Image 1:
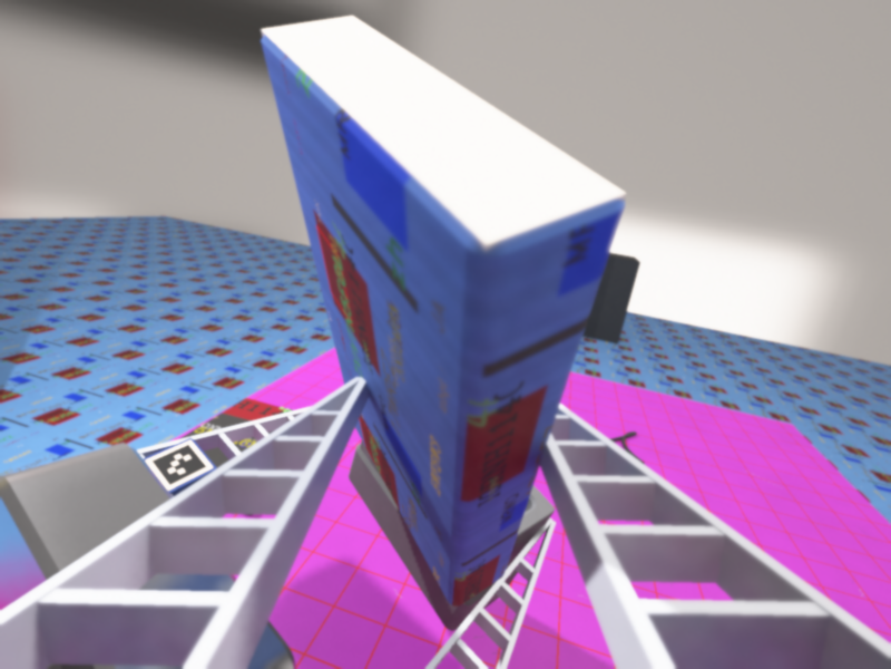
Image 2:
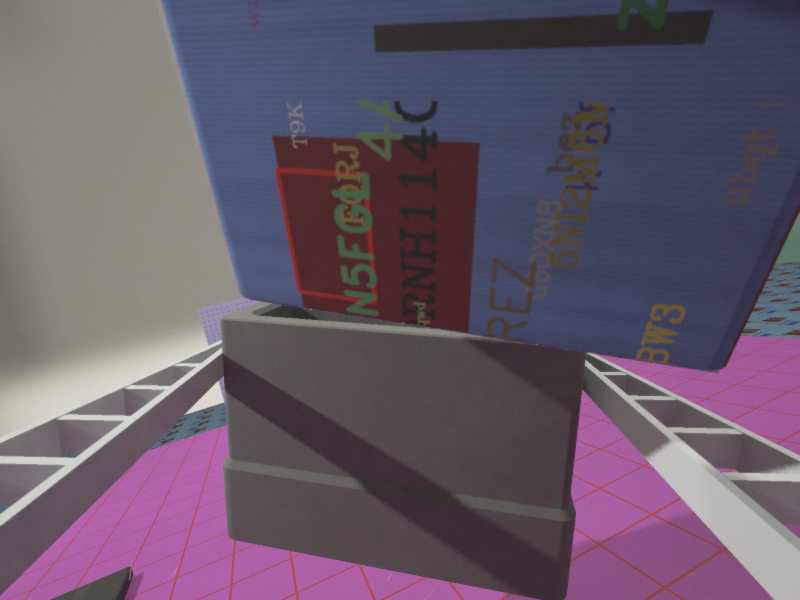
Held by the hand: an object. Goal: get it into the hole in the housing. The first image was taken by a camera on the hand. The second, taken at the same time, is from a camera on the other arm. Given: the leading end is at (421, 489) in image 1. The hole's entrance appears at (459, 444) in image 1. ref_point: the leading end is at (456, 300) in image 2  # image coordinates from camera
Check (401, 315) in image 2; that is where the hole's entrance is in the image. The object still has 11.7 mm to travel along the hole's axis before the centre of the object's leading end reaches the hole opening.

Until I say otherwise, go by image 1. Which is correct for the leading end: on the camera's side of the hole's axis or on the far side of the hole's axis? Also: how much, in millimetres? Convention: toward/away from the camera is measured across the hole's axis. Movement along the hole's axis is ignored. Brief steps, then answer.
Image 1: leading end at (421, 489), hole at (459, 444)
Image 2: leading end at (456, 300), hole at (401, 315)
Let g be the gap along the axis, d the offset away from image 1's camera, and s the offset to the right in image 1
s ≈ -6.2 mm
In image 1 it looks -18.1 mm out along the axis: 0.73 g + 0.69 d + 0.01 s = -18.1
In image 2 it looks 2.6 mm out along the axis: 0.97 g + 0.21 d + 0.09 s = 2.6
Solving: g = 11.6 mm, d = -38.4 mm
So: camera's side, 38.4 mm
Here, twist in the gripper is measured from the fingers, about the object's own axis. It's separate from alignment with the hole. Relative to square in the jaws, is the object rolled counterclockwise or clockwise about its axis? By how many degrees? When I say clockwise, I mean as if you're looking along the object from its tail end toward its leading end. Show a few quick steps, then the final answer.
Across its leading end, its midline runs from (398, 502) to (443, 477)
Square in the fingers, that would run from (395, 489) to (447, 489)
So it's rolled about 31° counterclockwise
So: counterclockwise, 31°
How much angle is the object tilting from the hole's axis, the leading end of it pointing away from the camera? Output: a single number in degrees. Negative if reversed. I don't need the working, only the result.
+18
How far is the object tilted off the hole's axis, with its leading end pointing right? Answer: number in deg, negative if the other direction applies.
+10
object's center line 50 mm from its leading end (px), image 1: (416, 400)
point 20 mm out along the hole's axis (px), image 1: (475, 408)
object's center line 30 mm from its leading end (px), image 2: (464, 93)
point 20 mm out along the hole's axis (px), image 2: (402, 234)
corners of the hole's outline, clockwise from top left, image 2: (251, 313), (288, 298), (544, 316), (555, 336)
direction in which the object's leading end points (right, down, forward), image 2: [0.04, 0.85, 0.53]
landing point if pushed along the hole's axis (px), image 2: (453, 369)
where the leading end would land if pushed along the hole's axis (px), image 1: (412, 511)
